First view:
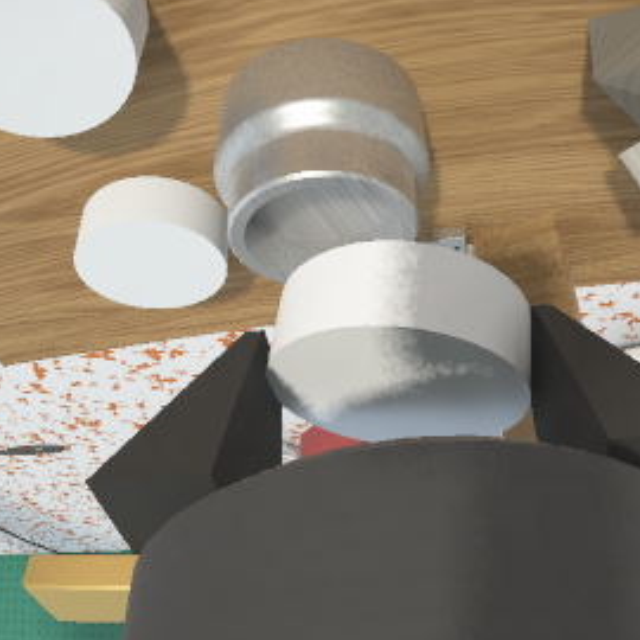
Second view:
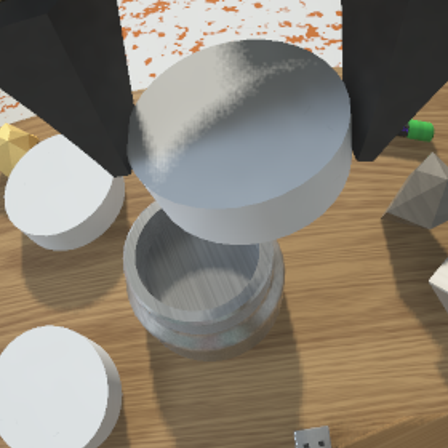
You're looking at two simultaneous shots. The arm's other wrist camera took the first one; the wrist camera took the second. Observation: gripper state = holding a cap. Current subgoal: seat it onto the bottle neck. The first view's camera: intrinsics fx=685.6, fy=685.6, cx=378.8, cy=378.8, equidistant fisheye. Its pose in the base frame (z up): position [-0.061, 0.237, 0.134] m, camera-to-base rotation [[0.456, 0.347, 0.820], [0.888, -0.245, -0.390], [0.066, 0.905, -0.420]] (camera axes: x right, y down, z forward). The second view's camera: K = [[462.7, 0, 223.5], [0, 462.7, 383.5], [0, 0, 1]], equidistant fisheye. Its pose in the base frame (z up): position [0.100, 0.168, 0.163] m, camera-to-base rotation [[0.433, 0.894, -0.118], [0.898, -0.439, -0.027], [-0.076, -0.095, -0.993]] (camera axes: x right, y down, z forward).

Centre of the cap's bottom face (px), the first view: (405, 318)
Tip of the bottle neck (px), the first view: (323, 238)
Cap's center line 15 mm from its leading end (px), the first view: (398, 389)
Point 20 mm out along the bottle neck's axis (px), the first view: (325, 313)
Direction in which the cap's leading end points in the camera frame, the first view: [0.11, -0.88, 0.45]
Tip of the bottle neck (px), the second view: (196, 250)
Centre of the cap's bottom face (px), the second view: (248, 155)
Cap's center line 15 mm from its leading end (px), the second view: (234, 115)
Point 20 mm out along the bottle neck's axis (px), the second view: (185, 220)
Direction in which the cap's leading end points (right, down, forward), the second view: [0.25, 0.14, 0.96]
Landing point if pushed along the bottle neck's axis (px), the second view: (251, 211)
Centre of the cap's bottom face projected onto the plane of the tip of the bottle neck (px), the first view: (393, 198)
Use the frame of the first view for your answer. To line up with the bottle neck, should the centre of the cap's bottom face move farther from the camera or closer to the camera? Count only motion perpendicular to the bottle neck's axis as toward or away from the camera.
Farther
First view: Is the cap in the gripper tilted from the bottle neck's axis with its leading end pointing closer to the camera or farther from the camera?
Farther
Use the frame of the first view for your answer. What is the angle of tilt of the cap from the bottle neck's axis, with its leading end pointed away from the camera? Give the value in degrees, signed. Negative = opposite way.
2
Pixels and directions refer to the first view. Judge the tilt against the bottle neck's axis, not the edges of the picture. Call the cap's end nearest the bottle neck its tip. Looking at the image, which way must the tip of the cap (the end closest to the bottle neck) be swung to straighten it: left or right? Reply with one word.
left
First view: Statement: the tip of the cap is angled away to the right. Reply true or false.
true
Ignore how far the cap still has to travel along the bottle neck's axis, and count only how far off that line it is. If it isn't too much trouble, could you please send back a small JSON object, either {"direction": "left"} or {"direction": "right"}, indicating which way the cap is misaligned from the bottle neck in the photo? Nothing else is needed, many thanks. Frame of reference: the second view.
{"direction": "right"}
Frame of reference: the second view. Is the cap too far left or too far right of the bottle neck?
right
